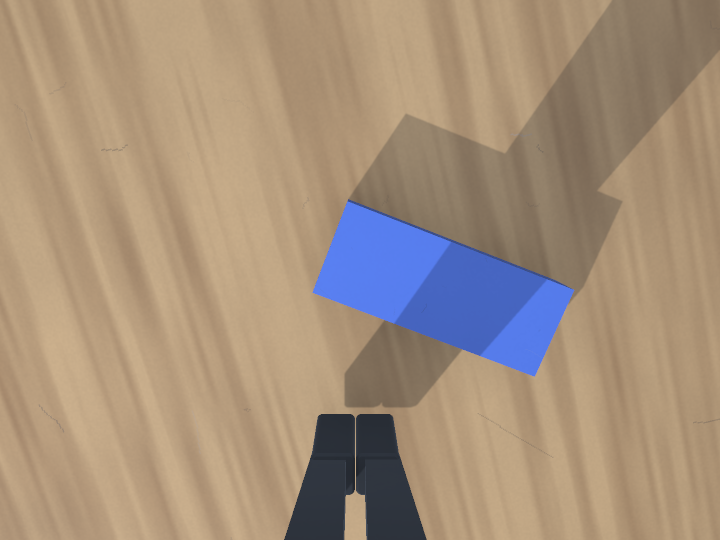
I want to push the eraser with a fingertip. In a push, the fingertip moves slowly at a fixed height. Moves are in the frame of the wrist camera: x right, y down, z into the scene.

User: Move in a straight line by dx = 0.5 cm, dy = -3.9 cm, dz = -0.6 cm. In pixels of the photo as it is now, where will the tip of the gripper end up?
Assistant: [377, 269]

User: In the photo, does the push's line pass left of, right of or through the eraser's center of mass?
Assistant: Left of it

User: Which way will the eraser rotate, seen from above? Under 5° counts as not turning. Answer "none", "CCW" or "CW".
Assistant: CW

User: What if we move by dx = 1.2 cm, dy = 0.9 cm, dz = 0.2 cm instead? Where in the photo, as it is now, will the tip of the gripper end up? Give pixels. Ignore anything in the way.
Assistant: [405, 468]
